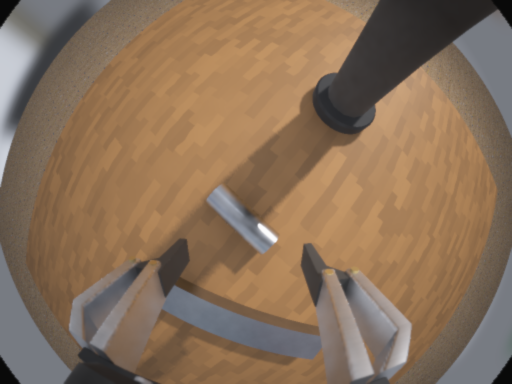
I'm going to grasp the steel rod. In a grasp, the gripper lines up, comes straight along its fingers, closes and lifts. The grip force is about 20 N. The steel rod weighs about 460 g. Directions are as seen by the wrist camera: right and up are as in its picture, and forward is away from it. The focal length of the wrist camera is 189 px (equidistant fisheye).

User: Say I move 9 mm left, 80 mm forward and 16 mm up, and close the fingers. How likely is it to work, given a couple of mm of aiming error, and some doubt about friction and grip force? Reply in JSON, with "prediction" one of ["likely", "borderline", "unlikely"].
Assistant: {"prediction": "likely"}
